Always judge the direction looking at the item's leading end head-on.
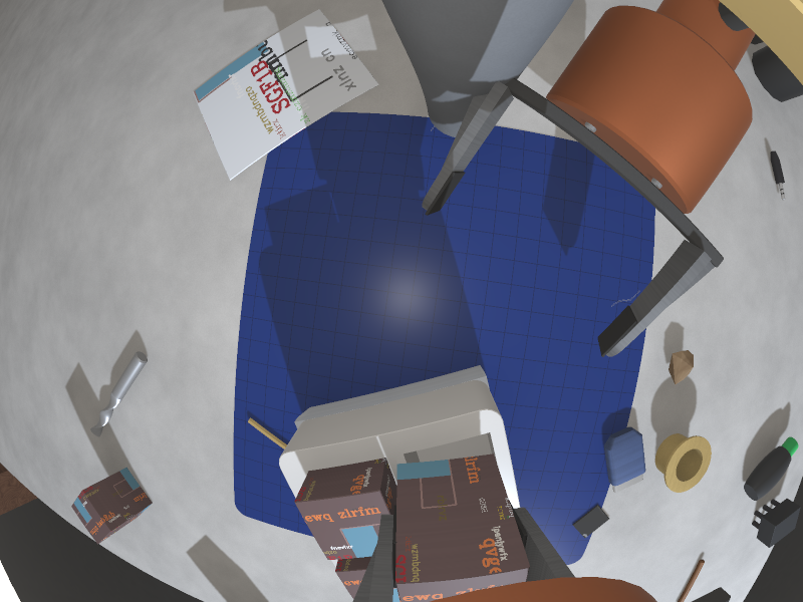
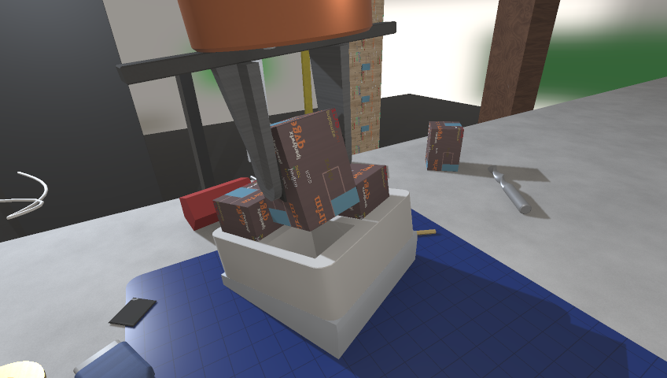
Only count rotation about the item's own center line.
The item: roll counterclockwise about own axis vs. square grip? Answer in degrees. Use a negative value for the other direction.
-5.6
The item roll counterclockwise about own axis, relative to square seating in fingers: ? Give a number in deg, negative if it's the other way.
-5.6
